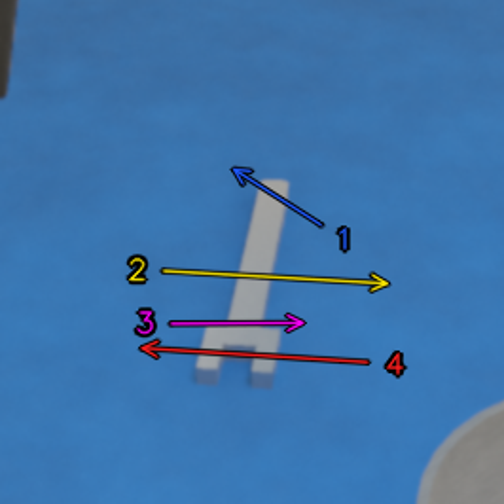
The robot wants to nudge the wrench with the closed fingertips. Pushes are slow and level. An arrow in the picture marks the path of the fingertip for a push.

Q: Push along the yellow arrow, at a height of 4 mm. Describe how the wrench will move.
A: It slides, and turns clockwise by about 40° (seen from above).
